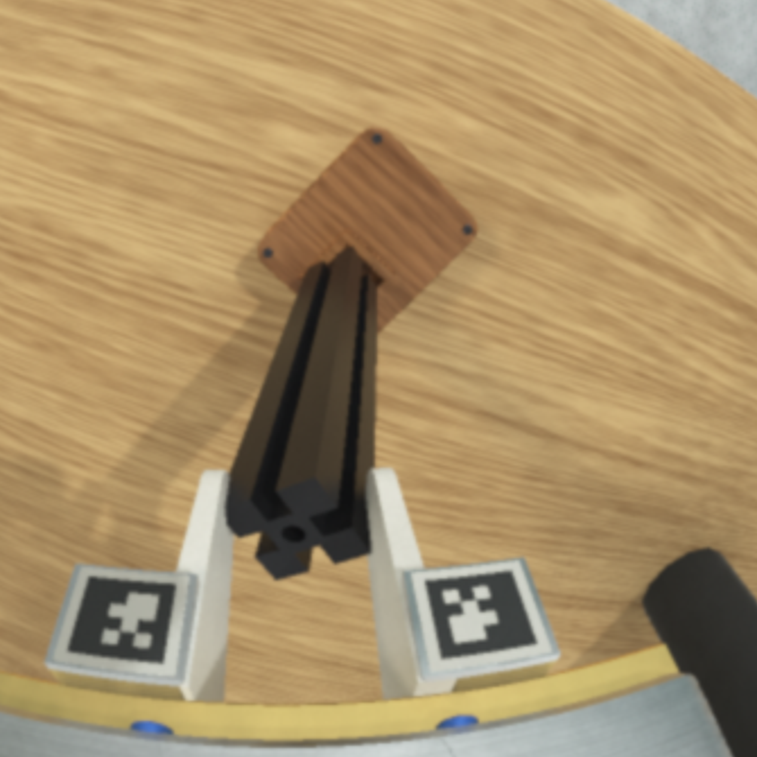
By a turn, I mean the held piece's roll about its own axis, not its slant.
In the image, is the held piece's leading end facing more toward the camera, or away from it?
Away
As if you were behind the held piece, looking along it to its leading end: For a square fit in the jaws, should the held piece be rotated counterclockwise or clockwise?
Clockwise
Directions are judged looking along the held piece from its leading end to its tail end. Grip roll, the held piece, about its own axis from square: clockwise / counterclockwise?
Clockwise
